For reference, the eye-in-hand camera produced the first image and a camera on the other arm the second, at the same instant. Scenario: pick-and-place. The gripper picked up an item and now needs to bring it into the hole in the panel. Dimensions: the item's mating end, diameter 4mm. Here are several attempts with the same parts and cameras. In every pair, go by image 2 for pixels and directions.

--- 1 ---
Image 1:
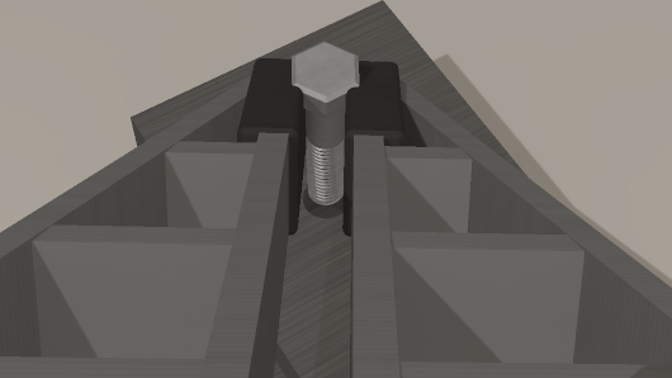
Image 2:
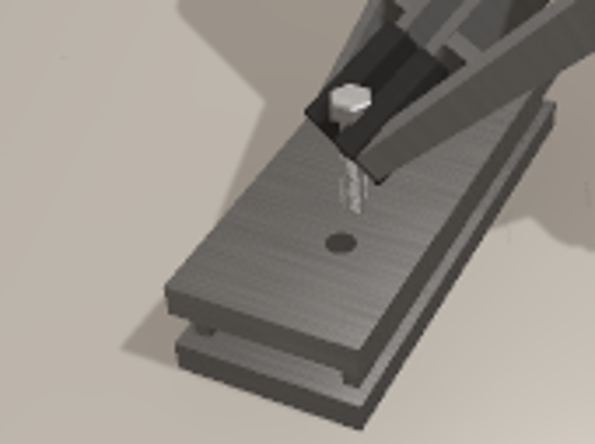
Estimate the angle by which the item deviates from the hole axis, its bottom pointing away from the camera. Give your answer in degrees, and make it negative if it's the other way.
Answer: 0
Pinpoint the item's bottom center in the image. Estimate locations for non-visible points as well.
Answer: (354, 207)

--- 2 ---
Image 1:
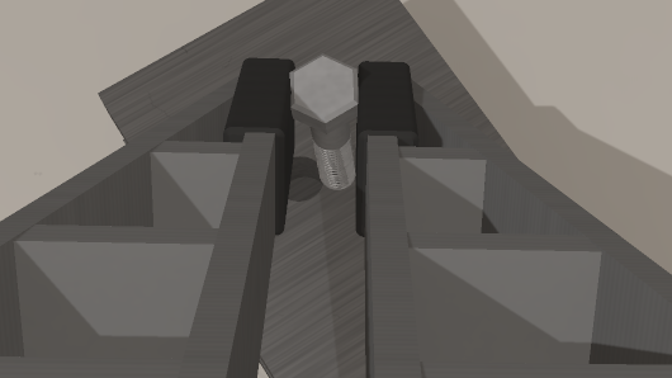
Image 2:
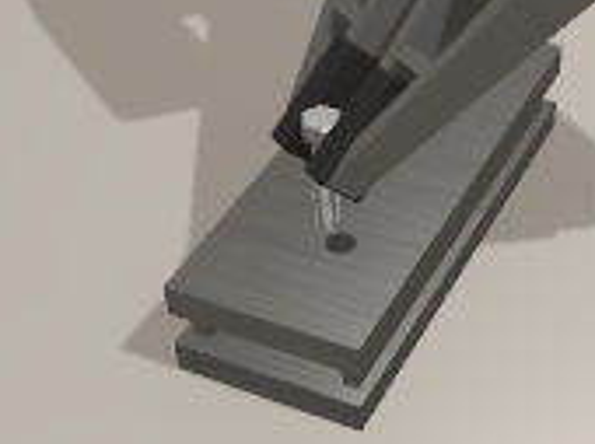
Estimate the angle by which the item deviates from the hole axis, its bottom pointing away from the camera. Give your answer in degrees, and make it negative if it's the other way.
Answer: 0
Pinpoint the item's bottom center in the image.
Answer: (327, 224)
